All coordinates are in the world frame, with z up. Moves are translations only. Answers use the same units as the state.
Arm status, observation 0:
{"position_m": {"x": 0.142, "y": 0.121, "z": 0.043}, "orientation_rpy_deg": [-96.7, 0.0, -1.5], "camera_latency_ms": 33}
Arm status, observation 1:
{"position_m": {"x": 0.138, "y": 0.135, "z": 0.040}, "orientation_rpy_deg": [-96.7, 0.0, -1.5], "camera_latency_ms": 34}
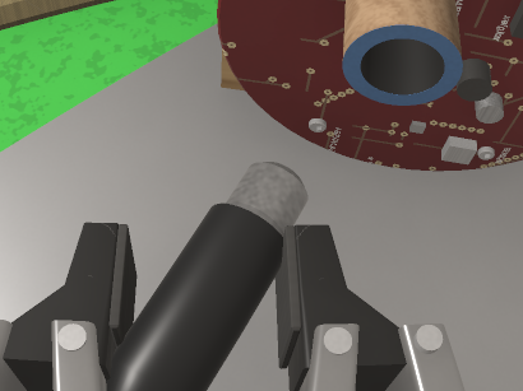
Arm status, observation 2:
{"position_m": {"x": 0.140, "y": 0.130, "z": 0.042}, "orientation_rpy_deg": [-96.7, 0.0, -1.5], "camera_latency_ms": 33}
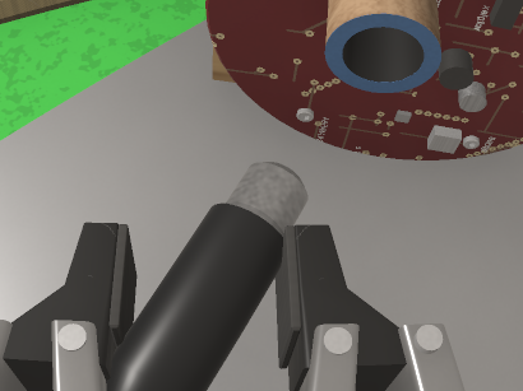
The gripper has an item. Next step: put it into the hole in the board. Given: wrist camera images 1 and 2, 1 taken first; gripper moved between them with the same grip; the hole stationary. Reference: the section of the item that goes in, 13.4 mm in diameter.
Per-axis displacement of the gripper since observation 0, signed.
{"x": -0.002, "y": 0.009, "z": -0.001}
